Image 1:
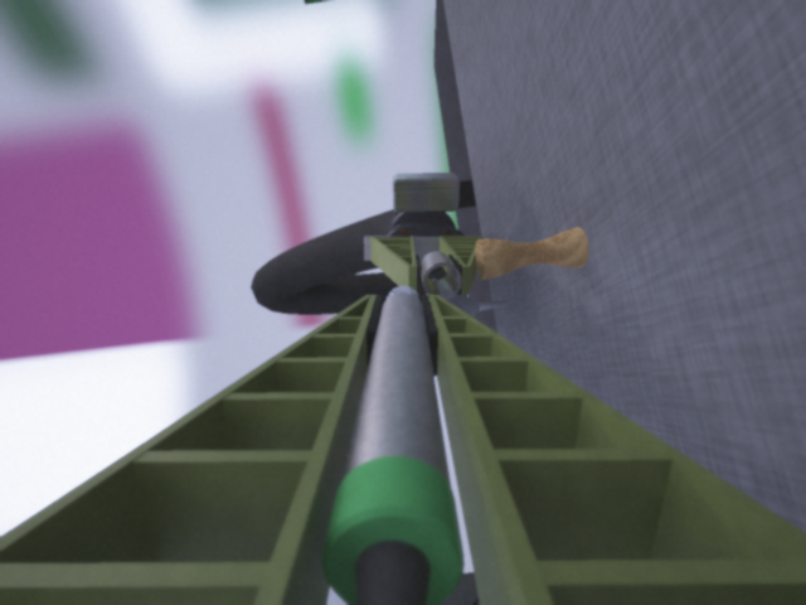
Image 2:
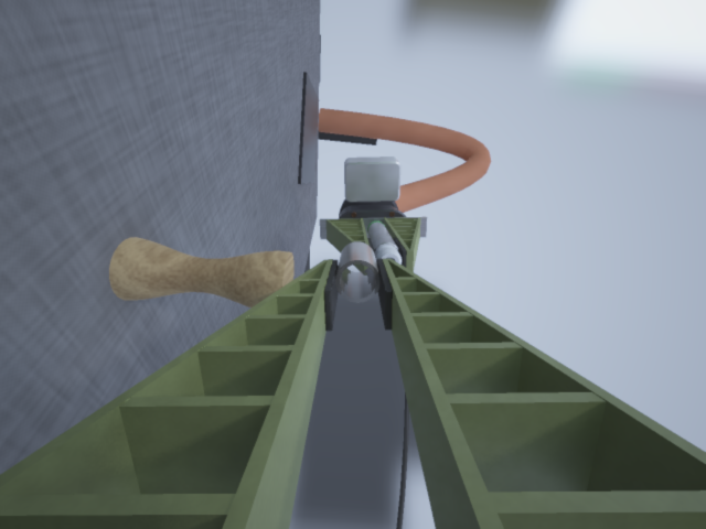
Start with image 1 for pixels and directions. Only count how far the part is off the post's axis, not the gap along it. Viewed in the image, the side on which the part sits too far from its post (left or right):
Right
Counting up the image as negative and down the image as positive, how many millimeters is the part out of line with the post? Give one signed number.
-4.9 mm
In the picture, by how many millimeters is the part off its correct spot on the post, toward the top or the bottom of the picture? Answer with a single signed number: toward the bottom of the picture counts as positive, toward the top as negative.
-4.9 mm
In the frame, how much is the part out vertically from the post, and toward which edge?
4.9 mm, toward the top edge
